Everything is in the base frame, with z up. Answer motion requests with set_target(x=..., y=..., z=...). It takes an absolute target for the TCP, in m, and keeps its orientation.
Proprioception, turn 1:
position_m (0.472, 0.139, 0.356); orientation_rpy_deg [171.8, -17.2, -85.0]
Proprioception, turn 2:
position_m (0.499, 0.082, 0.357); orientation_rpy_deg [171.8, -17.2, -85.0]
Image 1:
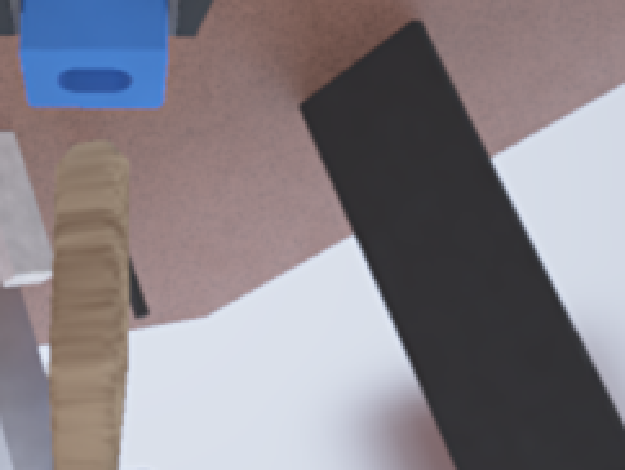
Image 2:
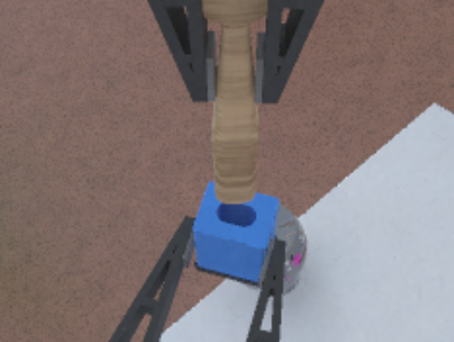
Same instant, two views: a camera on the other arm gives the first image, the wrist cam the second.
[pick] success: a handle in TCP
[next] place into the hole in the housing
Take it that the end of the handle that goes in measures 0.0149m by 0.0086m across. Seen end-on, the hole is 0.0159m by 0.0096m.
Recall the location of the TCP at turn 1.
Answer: (0.472, 0.139, 0.356)
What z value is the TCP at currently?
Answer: 0.357 m
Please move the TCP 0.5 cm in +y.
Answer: set_target(x=0.499, y=0.087, z=0.357)
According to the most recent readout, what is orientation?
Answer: [171.8, -17.2, -85.0]
